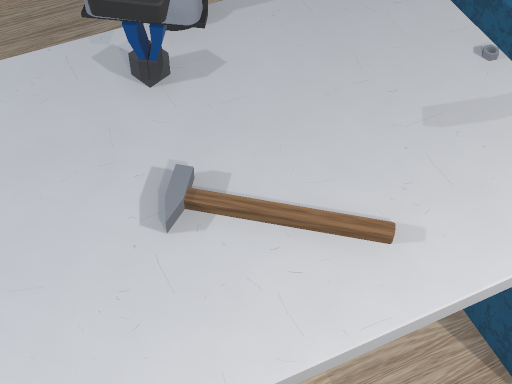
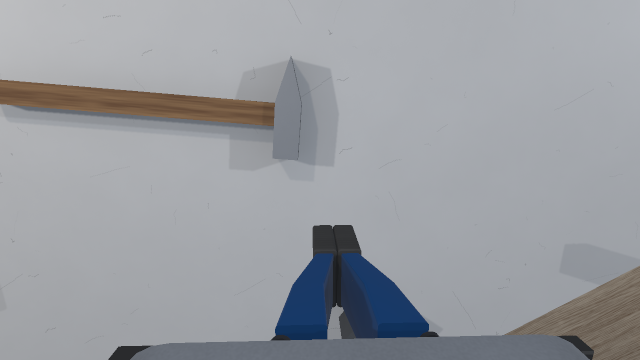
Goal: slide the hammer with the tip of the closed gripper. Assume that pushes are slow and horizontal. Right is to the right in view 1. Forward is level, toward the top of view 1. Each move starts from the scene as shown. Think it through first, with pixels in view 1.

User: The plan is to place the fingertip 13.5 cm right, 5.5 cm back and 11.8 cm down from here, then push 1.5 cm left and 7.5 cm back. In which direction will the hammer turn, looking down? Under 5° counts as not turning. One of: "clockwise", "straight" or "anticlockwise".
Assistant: Center of mass: (195, 196)
Path: (283, 191) to (271, 250)
Looking along the push, its line passes 9.2 cm left of the center of mass.
Pushing on the left turns it clockwise.
Answer: clockwise

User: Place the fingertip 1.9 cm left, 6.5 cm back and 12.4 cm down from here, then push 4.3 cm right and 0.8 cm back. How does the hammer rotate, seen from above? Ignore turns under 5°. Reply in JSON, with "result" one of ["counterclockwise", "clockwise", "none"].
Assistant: Center of mass: (195, 196)
Path: (139, 200) to (179, 207)
Looking along the push, its line passes 1.5 cm right of the center of mass.
Pushing on the right turns it counterclockwise.
Answer: {"result": "counterclockwise"}
